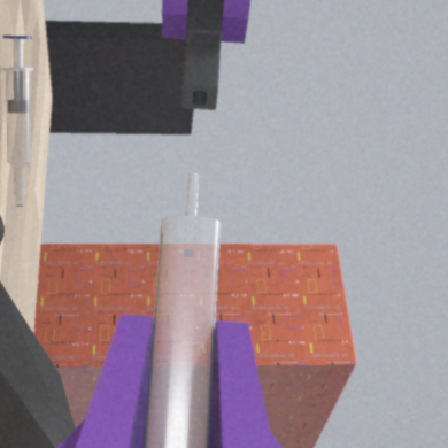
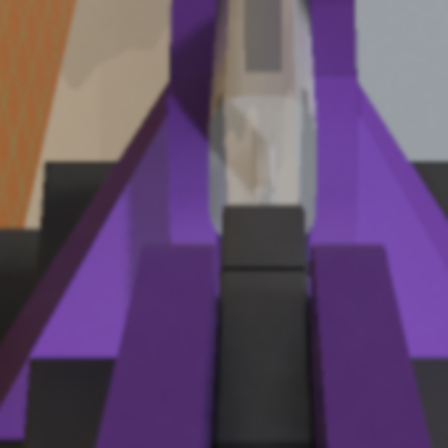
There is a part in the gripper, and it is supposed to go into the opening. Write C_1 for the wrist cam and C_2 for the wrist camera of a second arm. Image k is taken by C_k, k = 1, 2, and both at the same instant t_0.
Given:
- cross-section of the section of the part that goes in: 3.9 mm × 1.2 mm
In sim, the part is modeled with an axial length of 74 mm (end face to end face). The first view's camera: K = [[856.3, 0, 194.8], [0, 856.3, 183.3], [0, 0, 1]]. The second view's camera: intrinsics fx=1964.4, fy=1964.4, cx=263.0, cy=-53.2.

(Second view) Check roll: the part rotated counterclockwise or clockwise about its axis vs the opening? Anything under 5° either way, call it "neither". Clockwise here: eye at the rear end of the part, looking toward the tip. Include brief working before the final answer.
Across its tip, its midline runs from [252, 214] to [272, 214]
Matched to the opening, that would run from [252, 214] to [272, 214]
So it's rolled about 0°
So: neither
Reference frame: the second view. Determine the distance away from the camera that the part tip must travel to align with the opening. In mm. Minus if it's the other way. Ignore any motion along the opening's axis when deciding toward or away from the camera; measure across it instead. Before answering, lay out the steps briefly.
The second view: tip at [262, 214], opening at [263, 264]
The first view: tip at [193, 178], opening at [199, 98]
Let g be the gap along the axis, d the offset away from the second view's camera, and s the offset to the right in the second view
s ≈ -0.1 mm
In the second view it looks 3.0 mm out along the axis: 0.45 g - 0.89 d = 3.0
In the first view it looks 9.6 mm out along the axis: 0.91 g - 0.41 d = 9.6
Solving: g = 11.7 mm, d = 2.5 mm
So: -2.5
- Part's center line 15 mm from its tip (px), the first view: [185, 302]
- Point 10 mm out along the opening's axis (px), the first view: [194, 172]
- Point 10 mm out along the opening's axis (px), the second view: [263, 187]
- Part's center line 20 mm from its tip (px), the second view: [263, 90]
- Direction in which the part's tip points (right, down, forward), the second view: [0.00, 0.31, -0.95]
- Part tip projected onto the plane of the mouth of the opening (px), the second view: [262, 306]
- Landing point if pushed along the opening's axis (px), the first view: [199, 89]
